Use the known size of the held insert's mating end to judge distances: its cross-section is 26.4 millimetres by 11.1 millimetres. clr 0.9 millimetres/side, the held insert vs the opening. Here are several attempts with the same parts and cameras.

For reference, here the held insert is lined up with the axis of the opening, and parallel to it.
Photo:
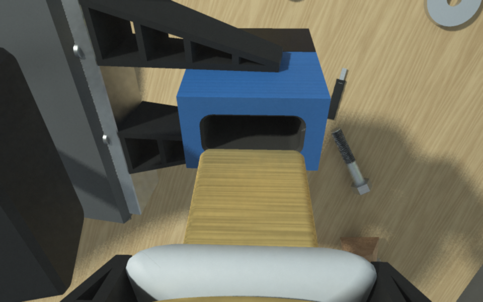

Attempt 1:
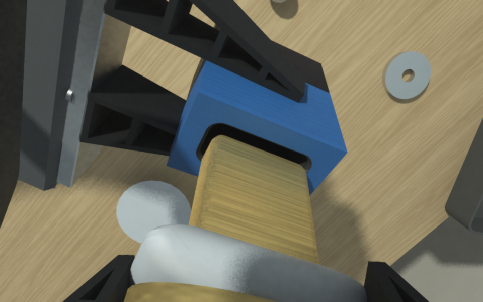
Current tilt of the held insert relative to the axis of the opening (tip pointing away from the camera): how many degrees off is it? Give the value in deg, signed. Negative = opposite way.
0
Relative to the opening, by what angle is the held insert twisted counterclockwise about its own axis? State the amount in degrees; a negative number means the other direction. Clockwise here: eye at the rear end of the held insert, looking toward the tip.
0
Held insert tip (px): [254, 164]
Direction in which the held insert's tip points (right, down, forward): [0.05, -0.64, 0.76]
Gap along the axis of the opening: 2 mm

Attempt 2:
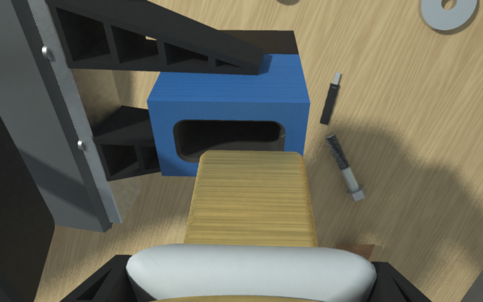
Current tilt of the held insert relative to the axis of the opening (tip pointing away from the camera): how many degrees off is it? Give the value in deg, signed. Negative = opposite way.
0
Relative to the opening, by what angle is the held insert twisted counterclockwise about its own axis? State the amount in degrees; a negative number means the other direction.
0
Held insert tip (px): [251, 166]
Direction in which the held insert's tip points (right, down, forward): [0.03, -0.63, 0.78]
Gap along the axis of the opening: 7 mm

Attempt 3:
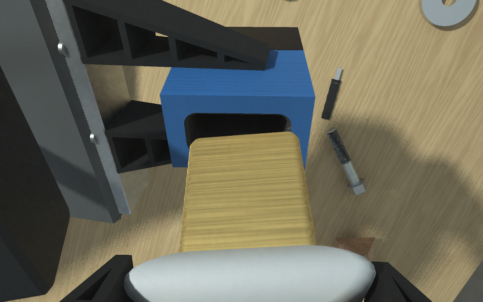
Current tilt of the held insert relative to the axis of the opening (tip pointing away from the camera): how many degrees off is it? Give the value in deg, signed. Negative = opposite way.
-10
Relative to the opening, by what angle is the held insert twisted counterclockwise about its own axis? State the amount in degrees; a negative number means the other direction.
5
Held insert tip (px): [245, 149]
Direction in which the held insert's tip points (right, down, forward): [-0.02, -0.76, 0.65]
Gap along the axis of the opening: 12 mm

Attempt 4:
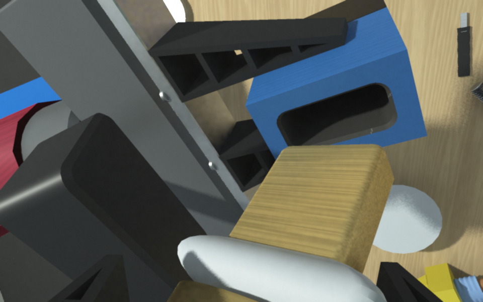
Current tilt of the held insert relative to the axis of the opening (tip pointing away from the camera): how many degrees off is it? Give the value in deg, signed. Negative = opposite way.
-5
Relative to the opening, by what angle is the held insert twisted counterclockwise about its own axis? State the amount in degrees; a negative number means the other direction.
1
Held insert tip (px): [335, 161]
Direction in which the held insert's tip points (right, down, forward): [0.49, -0.67, 0.56]
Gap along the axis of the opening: 14 mm

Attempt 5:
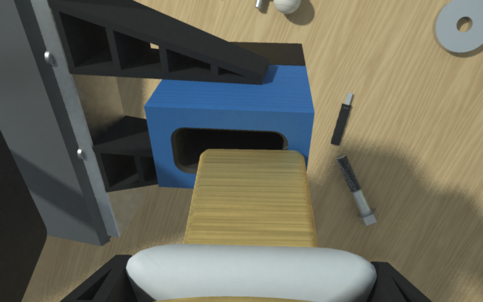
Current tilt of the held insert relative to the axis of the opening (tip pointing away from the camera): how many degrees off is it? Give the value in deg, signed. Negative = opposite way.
-4
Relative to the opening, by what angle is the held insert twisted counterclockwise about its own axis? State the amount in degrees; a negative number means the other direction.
0
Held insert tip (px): [251, 165]
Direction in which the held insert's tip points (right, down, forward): [0.03, -0.64, 0.77]
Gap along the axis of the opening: 1 mm
